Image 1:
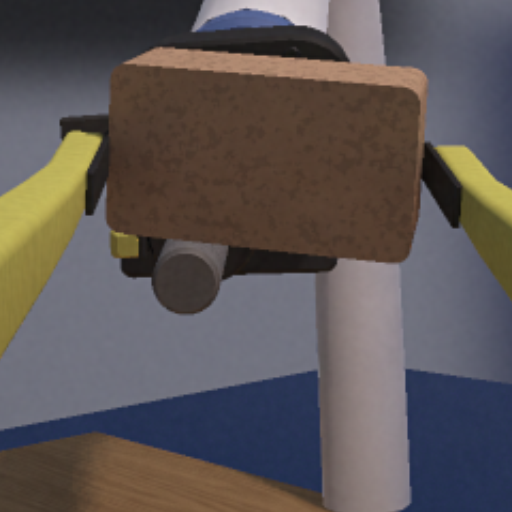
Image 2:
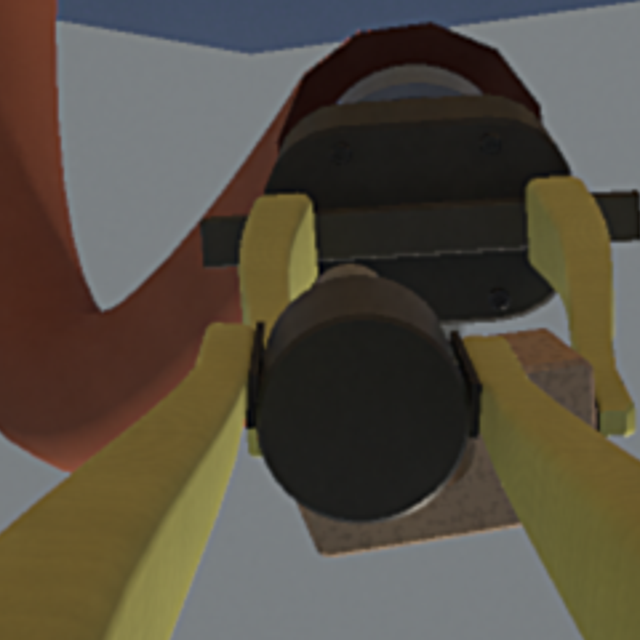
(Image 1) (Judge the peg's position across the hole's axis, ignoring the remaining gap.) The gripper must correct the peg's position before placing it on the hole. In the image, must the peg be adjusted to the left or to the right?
To the right
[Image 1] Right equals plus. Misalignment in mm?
-12.3 mm
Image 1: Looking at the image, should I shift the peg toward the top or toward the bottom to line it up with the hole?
Shift it toward the top of the image.
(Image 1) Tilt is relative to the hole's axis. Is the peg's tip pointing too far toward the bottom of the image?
No
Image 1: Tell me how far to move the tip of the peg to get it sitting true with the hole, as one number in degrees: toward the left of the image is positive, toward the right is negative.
10°
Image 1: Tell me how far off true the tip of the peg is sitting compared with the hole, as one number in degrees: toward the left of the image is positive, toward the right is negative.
-10°
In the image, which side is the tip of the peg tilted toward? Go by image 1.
Right
